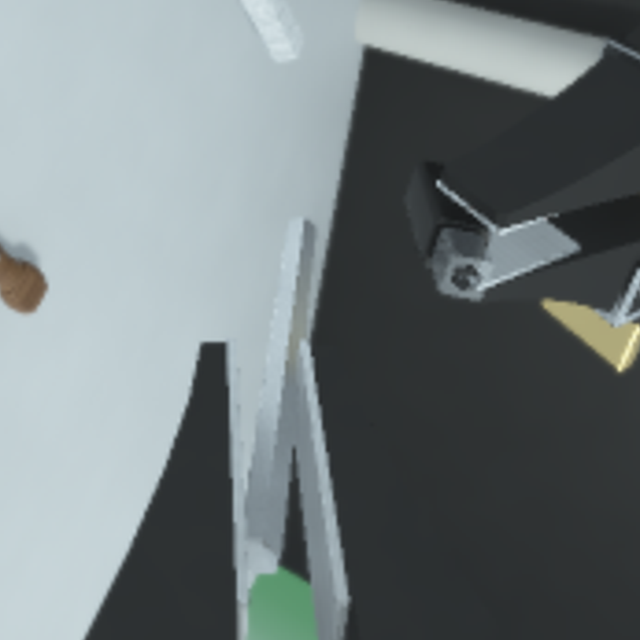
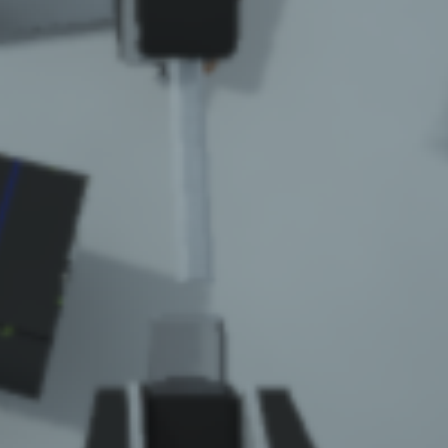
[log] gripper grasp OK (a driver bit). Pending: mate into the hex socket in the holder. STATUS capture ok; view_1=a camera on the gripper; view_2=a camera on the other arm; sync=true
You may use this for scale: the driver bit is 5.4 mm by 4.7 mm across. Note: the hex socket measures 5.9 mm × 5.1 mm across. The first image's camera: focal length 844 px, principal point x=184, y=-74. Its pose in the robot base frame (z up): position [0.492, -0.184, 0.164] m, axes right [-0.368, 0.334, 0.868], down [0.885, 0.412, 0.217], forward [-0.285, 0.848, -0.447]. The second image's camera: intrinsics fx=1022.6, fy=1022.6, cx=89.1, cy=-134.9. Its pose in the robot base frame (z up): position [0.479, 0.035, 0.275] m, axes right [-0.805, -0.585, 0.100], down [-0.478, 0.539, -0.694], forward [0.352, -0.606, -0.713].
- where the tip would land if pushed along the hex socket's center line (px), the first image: x=301, y=221

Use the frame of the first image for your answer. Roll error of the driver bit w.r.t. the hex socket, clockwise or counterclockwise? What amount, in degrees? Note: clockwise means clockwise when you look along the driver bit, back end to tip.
Unclear from this view: somewhere between 15 deg clockwise and 13 deg counterclockwise. A closer look or another angle would help.
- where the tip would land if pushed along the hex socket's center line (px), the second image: x=196, y=298

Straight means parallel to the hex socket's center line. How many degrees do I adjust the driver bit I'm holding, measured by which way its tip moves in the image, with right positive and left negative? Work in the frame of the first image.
-7°

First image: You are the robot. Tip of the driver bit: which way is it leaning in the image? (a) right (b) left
a
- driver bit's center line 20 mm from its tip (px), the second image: x=189, y=145
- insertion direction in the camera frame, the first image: [0.08, -0.30, 0.95]

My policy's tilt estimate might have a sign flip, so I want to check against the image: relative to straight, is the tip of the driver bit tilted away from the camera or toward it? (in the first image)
The tip is tilted away from the camera.

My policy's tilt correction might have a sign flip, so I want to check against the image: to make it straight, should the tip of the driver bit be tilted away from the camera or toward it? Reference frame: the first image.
The tip should be tilted toward the camera.
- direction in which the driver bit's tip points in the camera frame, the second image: [0.00, 0.89, -0.45]

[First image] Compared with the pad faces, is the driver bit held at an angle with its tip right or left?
right
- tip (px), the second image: x=195, y=284

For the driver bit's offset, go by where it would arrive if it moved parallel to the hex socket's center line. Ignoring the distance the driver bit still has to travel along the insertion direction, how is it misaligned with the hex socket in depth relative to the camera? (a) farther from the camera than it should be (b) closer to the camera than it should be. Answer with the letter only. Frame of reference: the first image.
b

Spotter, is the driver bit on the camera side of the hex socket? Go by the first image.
Yes
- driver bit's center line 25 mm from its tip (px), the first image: x=288, y=332
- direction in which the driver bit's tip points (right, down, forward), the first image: [0.21, -0.27, 0.94]

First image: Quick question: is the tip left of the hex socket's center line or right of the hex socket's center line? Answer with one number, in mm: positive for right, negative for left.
-26.0

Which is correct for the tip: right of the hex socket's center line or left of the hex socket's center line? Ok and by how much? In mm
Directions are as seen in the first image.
26.0 mm left
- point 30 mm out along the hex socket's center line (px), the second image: x=177, y=58
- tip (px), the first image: x=301, y=228
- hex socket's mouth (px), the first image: x=466, y=277
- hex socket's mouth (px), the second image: x=185, y=316
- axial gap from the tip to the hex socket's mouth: 1.8 mm
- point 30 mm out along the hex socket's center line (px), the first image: x=516, y=423
